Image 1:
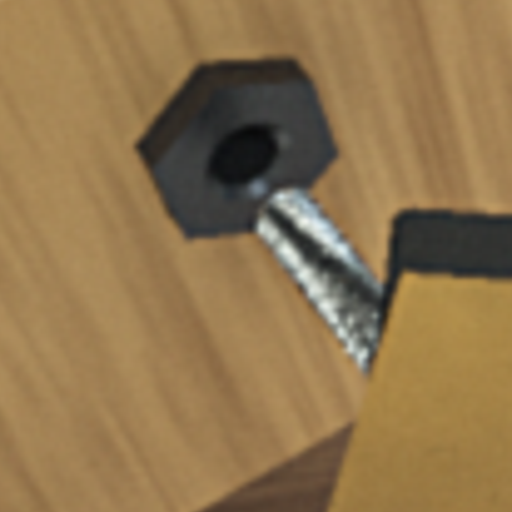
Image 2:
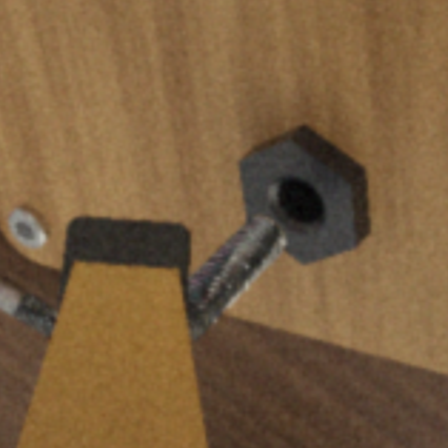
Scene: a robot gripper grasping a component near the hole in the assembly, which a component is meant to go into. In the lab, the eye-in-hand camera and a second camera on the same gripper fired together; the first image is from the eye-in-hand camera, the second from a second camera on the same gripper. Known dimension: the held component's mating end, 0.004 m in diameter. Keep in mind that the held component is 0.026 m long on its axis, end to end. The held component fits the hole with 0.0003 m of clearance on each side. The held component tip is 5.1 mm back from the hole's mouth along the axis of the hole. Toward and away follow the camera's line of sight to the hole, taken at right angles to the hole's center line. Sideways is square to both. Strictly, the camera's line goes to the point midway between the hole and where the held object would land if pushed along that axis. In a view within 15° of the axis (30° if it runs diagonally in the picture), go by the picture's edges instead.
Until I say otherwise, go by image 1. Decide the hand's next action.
It's lined up and straight, so guide it straight in.
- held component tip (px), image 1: (285, 215)
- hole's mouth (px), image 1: (248, 162)
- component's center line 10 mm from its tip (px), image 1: (366, 319)
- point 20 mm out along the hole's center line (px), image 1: (404, 374)
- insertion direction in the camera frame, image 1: [-0.49, -0.69, 0.54]
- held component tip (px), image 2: (266, 234)
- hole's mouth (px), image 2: (296, 204)
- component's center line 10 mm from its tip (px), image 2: (199, 302)
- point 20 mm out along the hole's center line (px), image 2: (166, 340)
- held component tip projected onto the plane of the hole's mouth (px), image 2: (297, 203)
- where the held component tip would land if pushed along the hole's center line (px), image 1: (248, 165)
